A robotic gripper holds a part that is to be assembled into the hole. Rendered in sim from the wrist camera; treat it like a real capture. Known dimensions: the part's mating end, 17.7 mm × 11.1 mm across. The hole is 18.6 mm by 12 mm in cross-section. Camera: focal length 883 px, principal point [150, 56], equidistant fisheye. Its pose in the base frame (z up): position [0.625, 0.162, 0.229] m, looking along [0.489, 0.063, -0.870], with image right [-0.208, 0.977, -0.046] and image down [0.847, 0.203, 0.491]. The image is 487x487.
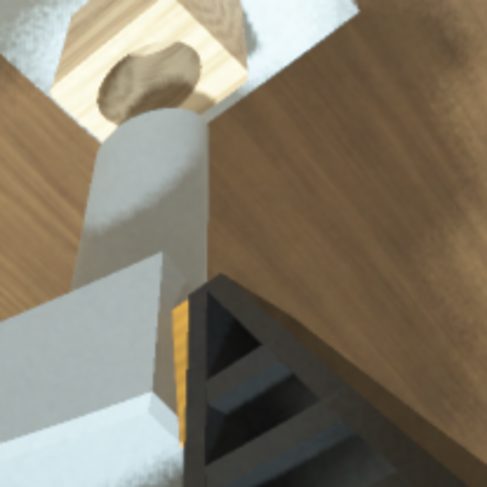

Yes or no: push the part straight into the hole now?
No. Turn the part 9 deg anticlockwise, as seen from its tail end. Shift the part 1.2 mm to the left and 3.3 mm nearer to the camera. Then slide it straight in.
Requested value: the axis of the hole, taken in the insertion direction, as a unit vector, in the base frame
[0.00, 0.00, -1.00]
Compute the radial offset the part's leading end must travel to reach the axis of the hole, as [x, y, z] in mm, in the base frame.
[-3.1, -1.7, 0.0]
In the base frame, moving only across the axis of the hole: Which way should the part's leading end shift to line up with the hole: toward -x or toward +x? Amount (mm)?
-x, 3.1 mm
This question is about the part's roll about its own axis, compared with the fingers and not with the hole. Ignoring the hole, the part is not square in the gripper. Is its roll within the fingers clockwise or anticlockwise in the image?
Clockwise
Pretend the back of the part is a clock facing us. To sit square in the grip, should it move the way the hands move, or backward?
It should move backward, 14°.
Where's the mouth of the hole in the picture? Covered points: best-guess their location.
[148, 84]
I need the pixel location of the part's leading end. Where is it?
[151, 144]
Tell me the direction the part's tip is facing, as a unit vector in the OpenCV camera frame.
[0.06, -0.48, 0.88]
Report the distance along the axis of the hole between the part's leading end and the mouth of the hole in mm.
10.8 mm
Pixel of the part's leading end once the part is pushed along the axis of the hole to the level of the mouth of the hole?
[155, 103]
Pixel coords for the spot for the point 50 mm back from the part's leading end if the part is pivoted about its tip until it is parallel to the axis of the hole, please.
[128, 430]
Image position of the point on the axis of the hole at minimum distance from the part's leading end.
[144, 124]
